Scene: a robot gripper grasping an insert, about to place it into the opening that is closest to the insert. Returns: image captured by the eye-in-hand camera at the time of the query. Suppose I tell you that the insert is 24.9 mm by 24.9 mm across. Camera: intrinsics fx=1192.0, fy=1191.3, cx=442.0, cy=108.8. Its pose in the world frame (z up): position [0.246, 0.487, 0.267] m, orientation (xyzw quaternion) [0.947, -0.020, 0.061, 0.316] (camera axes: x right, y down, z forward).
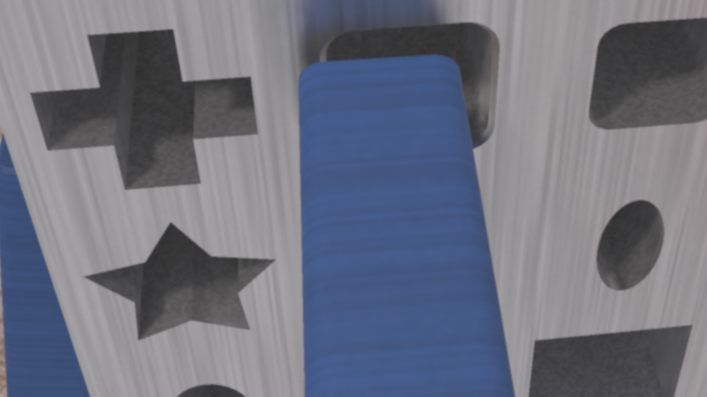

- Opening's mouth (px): (410, 94)
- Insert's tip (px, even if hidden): (380, 112)
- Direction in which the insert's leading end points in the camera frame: [-0.10, -0.68, 0.73]
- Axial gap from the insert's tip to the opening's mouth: 4 mm
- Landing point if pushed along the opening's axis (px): (378, 96)
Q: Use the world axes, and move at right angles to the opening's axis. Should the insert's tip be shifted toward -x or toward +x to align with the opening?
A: +x
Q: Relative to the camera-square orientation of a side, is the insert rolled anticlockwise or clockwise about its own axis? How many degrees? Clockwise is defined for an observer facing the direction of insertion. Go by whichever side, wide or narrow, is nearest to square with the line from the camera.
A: 2 deg clockwise
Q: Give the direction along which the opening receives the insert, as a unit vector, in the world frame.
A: [0.00, 0.11, -0.99]
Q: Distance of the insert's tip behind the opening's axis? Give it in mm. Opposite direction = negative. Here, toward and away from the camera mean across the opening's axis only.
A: 0
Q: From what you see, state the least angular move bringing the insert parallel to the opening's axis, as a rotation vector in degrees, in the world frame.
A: [0, 1, 0]
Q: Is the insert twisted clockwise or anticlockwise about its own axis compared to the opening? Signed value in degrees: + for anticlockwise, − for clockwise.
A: 0
